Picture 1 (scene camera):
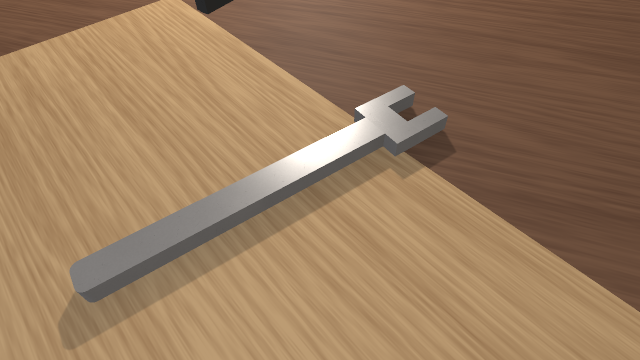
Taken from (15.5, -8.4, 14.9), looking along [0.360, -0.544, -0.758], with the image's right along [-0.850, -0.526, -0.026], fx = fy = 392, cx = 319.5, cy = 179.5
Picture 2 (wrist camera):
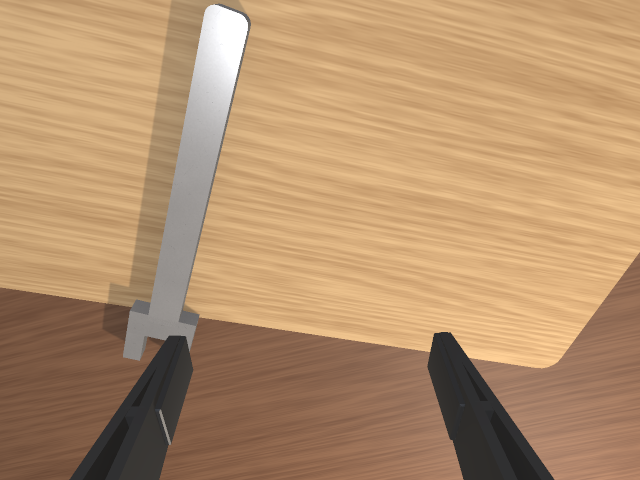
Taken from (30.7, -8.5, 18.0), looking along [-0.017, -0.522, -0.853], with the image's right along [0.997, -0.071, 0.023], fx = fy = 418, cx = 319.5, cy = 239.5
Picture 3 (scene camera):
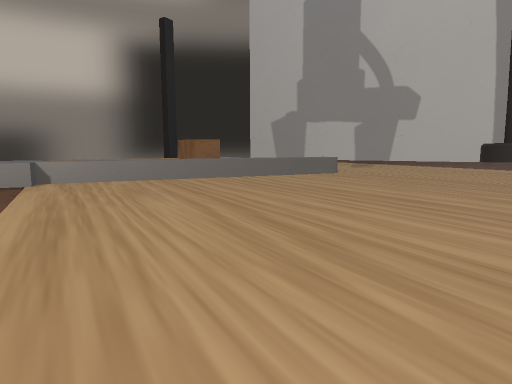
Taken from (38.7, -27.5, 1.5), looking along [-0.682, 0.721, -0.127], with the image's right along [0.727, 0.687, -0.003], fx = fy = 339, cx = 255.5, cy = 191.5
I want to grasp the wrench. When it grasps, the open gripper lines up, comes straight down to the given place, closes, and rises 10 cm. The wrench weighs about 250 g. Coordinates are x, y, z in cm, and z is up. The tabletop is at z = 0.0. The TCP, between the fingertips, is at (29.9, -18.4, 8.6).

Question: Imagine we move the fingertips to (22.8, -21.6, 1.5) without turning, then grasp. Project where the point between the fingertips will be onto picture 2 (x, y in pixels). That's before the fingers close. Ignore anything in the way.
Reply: (174, 299)

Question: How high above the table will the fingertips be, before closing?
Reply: 1.5 cm

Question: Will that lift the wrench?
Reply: No.

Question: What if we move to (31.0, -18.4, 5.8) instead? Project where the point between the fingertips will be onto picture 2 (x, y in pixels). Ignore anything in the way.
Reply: (339, 292)

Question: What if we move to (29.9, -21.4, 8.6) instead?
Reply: (317, 411)

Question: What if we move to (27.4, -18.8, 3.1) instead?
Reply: (253, 266)

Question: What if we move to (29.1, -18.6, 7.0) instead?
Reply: (289, 322)

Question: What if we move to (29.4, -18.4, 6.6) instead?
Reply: (295, 309)

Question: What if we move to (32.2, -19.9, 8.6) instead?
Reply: (382, 378)

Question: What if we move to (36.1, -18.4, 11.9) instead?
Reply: (560, 434)
